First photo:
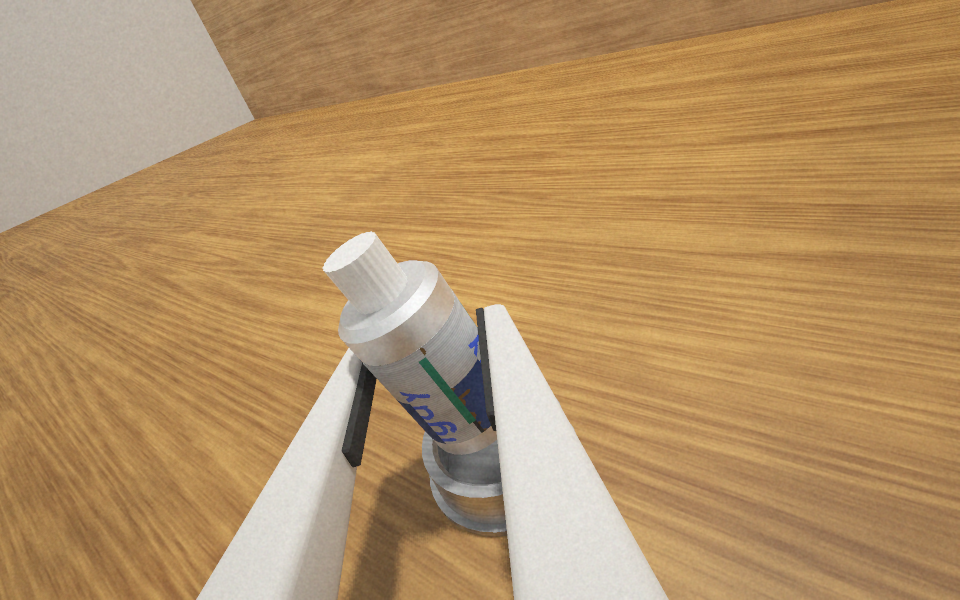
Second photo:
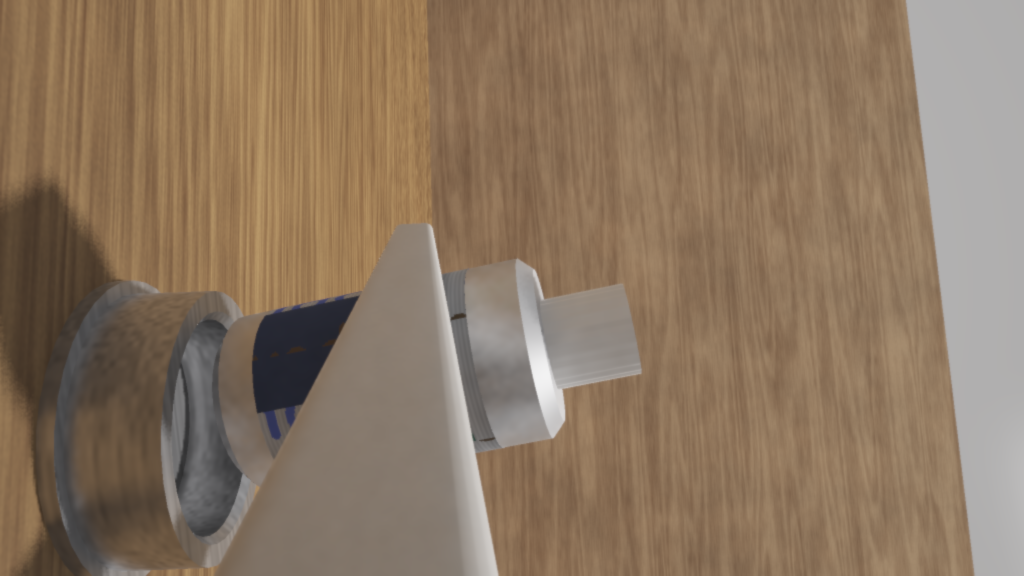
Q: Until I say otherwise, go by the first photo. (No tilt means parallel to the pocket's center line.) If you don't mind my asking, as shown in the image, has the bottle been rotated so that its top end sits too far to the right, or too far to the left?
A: Its top end sits 11° too far to the left.

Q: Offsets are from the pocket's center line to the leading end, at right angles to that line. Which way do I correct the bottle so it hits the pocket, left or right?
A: right

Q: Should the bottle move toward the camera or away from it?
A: toward

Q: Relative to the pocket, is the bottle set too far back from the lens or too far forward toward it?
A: Too far back from the lens, 2.5 mm.
